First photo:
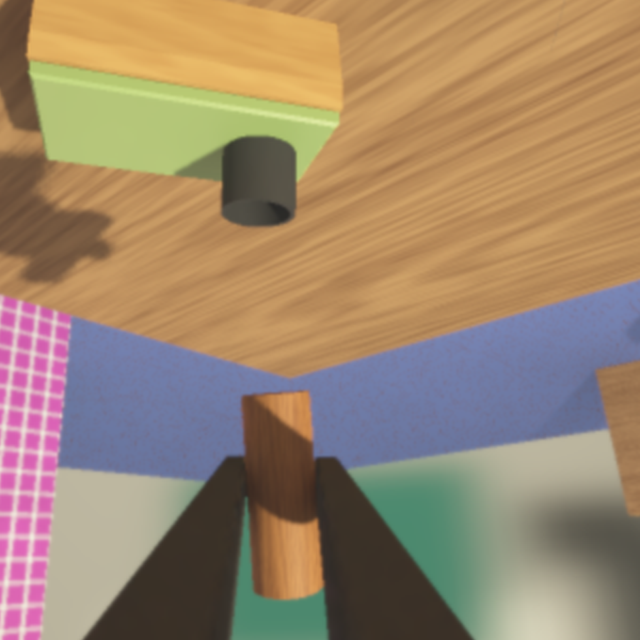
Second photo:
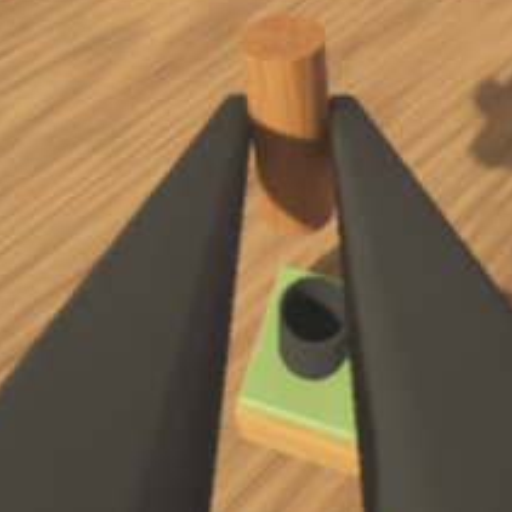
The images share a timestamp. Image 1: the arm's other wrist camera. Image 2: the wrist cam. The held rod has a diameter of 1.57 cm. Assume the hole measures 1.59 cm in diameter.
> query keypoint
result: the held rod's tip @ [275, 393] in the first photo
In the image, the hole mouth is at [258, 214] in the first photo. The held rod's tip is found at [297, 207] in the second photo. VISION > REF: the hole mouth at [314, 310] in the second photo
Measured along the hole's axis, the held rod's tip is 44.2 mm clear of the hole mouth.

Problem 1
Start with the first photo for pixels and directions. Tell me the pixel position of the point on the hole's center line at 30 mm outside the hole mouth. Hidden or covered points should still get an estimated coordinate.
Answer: [256, 333]
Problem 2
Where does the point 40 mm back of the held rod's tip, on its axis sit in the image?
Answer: [287, 572]
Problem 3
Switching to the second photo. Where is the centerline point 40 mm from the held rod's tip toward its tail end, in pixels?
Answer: [283, 50]
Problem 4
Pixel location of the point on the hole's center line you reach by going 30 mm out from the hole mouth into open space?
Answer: [317, 238]
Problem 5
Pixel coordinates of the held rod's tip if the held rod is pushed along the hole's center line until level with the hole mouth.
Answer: [295, 318]
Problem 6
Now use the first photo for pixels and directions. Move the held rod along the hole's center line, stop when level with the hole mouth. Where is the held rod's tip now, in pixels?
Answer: [277, 211]
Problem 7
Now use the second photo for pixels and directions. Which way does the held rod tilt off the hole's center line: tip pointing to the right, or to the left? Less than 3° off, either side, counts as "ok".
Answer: Right
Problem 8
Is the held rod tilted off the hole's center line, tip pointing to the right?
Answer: Yes
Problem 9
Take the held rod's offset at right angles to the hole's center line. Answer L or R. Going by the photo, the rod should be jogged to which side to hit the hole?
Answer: R
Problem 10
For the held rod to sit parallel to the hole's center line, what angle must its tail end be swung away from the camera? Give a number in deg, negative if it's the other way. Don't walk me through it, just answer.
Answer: -8
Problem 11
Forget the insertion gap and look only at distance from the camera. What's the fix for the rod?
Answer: Move it away from the camera.
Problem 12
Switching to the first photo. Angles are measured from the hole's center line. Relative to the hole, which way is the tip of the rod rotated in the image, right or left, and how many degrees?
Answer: Left, 5 degrees
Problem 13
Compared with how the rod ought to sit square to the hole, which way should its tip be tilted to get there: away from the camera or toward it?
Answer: Away from the camera
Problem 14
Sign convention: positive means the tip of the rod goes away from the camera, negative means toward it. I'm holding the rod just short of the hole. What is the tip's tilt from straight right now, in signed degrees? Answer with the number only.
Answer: -8
